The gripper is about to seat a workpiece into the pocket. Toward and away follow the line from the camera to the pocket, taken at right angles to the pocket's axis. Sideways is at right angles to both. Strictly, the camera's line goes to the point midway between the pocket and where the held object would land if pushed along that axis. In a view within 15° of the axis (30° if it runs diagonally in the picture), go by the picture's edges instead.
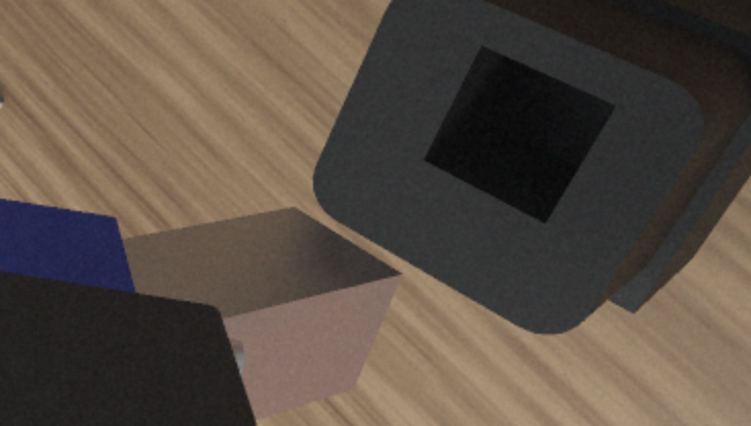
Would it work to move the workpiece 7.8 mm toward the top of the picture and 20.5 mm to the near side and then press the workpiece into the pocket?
Not yet. Swing the workpiece's rear end 10.8° toward the bottom of the picture and 5.8° to the near side, pivoting on its tip. Turn it 4.8° clockwise, as seen from its rear end. Then make that move, and slide it straight in.
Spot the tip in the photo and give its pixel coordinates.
(324, 296)
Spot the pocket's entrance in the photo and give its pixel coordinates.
(513, 134)
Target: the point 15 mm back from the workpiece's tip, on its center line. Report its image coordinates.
(259, 313)
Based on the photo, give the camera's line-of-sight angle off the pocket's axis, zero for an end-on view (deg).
23.1
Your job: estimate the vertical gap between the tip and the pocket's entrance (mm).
42.6
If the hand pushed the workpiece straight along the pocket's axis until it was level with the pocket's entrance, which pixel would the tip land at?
(438, 228)
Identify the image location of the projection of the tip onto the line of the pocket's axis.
(401, 193)
